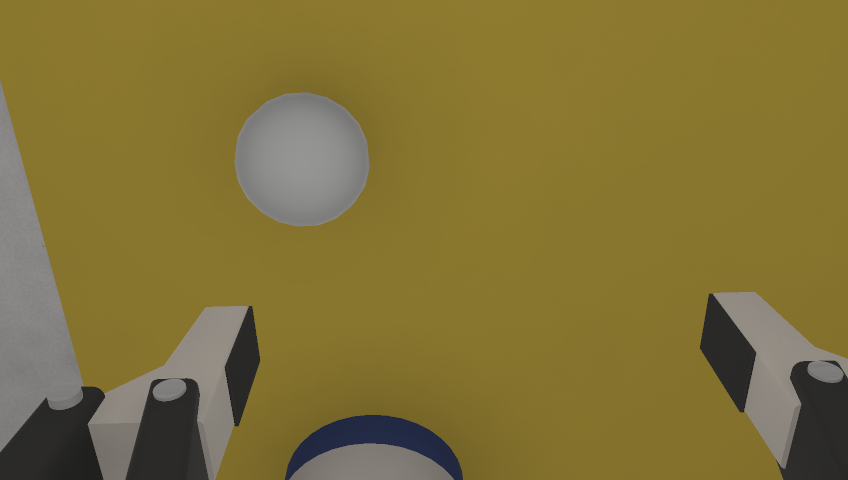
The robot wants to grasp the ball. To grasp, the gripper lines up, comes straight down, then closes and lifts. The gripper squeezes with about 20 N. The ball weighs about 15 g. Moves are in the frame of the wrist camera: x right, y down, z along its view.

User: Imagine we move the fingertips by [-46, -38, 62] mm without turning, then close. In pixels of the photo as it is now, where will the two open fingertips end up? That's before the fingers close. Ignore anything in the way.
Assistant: [140, 162] and [445, 154]

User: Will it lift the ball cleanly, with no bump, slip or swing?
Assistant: Yes

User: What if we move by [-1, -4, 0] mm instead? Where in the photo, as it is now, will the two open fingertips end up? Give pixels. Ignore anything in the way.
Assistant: [251, 309] and [698, 297]

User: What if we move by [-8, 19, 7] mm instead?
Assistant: [223, 425] and [647, 413]

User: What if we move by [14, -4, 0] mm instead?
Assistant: [333, 310] and [781, 298]
